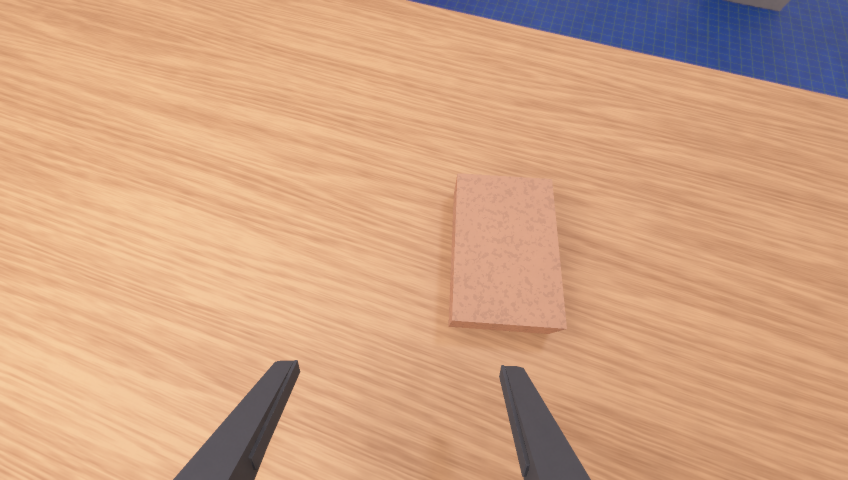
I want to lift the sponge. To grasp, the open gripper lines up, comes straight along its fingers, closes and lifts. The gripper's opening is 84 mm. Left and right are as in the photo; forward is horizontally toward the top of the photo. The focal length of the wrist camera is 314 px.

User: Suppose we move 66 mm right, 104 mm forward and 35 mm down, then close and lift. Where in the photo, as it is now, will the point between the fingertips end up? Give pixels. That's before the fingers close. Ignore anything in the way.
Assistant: (510, 194)

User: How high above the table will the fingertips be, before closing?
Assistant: 43 mm

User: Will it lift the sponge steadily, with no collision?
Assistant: No.

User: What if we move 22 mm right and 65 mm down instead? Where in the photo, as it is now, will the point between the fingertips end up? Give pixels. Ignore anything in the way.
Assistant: (442, 368)

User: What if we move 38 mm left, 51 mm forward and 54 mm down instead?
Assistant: (348, 282)

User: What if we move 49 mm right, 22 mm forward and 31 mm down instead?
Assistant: (496, 324)
